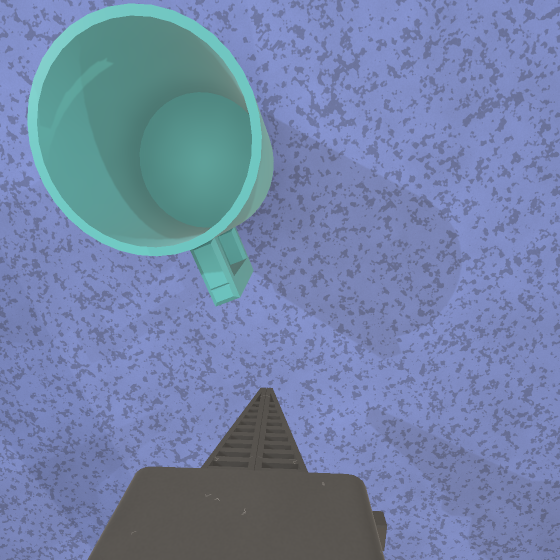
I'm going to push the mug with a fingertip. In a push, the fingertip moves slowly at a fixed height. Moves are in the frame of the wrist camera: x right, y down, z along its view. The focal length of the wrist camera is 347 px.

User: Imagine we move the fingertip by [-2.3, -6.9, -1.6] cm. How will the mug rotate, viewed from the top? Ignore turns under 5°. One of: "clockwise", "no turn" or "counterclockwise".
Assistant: no turn

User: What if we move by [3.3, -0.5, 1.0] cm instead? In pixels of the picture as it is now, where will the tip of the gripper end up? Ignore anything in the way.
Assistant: [326, 380]

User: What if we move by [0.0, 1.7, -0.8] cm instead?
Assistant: [265, 435]

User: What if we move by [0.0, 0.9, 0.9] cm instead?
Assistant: [267, 407]
